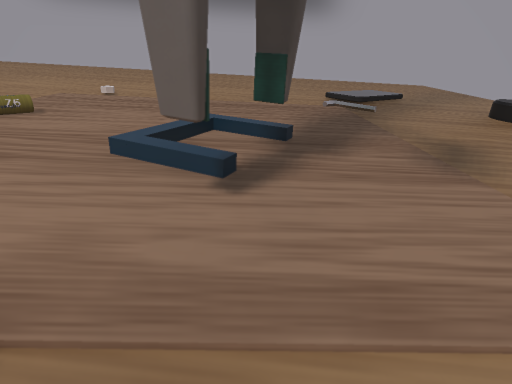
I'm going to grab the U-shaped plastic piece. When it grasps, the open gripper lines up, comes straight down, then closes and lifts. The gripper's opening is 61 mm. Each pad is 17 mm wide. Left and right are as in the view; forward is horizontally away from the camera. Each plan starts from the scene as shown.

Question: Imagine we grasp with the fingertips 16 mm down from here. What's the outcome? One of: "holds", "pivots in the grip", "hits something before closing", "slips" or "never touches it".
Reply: never touches it

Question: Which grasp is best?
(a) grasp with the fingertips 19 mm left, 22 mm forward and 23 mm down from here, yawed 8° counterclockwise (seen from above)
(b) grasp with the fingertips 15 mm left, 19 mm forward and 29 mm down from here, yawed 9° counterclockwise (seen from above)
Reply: (b)

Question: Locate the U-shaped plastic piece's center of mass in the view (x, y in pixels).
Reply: (200, 135)

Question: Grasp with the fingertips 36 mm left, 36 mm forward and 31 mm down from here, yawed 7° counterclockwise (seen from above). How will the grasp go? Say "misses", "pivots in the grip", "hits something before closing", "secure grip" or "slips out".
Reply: secure grip

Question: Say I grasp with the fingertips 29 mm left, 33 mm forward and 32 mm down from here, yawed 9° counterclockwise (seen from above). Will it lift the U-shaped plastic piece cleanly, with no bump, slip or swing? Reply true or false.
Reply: true

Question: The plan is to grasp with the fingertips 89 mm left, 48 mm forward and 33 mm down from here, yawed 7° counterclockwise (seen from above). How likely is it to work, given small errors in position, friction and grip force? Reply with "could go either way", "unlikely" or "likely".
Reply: unlikely
